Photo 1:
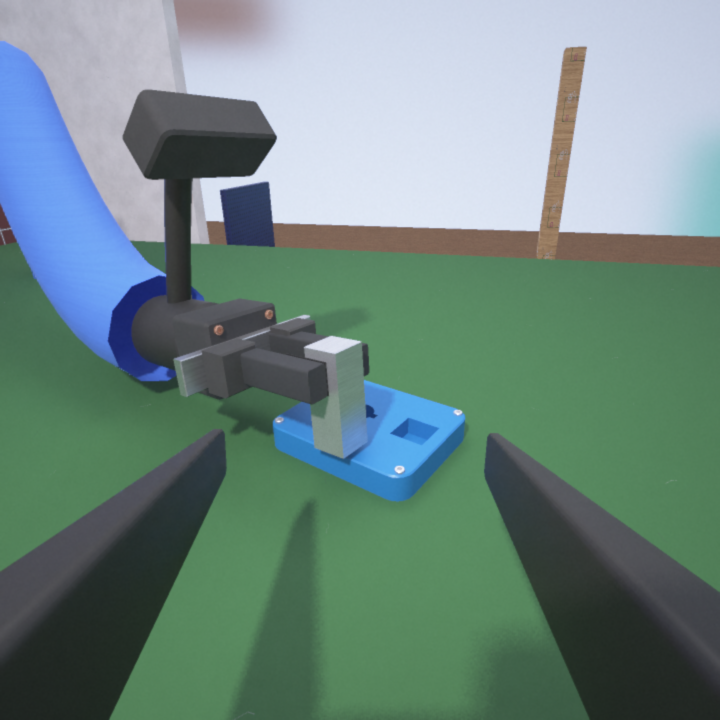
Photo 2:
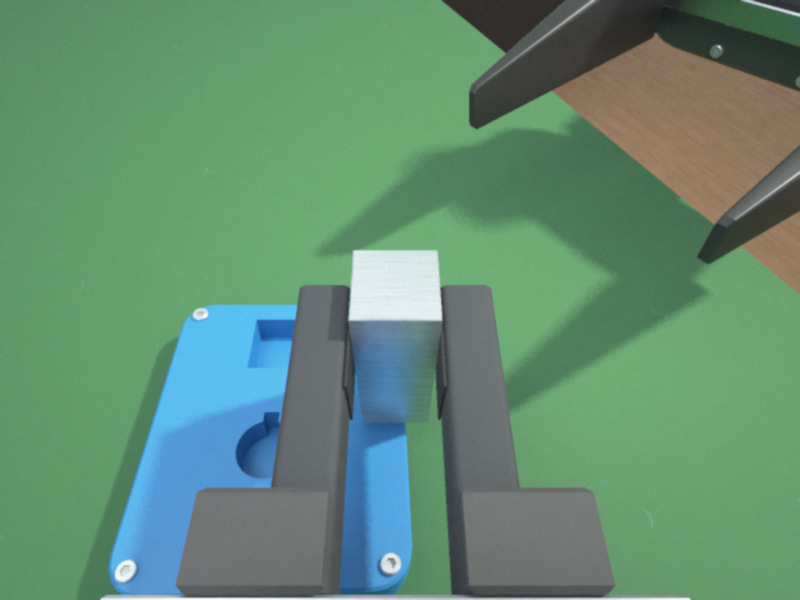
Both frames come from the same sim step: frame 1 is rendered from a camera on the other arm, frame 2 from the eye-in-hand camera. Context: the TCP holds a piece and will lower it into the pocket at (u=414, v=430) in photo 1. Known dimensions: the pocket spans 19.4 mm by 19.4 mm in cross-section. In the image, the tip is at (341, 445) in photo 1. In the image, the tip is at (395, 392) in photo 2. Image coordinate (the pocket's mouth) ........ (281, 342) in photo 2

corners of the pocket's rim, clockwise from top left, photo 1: (389, 433), (408, 417), (439, 428), (421, 445)
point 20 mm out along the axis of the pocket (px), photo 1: (416, 398)
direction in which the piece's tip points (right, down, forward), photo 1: [0.06, 0.94, 0.35]
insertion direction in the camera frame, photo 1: [0.02, 0.91, 0.42]
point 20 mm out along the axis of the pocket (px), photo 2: (272, 303)
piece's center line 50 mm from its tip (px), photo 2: (395, 292)
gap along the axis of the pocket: 3.4 mm
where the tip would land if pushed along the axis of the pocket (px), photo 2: (394, 398)
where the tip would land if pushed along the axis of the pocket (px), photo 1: (341, 450)

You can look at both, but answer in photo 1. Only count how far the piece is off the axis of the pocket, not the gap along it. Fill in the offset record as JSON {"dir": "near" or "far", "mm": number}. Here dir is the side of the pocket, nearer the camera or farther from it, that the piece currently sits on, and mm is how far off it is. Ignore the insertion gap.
{"dir": "near", "mm": 18.5}

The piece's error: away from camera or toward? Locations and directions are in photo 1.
Toward the camera.

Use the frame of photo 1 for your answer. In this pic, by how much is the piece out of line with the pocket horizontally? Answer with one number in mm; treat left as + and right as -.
+37.9 mm

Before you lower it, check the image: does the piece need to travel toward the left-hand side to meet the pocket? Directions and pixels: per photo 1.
No

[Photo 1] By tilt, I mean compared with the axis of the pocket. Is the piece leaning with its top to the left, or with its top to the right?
Top to the left

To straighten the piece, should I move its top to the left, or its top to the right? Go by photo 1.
Top to the right

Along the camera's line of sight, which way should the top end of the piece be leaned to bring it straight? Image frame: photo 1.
Toward the camera

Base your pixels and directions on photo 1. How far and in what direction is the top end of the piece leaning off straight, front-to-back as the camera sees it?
5° away from the camera

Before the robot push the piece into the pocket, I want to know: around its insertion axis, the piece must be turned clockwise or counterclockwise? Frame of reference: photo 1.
Counterclockwise

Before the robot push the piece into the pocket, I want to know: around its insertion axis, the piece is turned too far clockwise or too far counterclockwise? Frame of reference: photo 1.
Too far clockwise

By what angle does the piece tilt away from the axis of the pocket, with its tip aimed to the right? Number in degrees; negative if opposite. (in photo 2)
3

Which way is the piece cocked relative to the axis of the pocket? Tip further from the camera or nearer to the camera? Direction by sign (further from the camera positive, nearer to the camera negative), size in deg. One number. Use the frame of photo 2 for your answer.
4

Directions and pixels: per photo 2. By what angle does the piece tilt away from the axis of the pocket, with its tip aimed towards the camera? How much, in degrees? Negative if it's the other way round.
-4
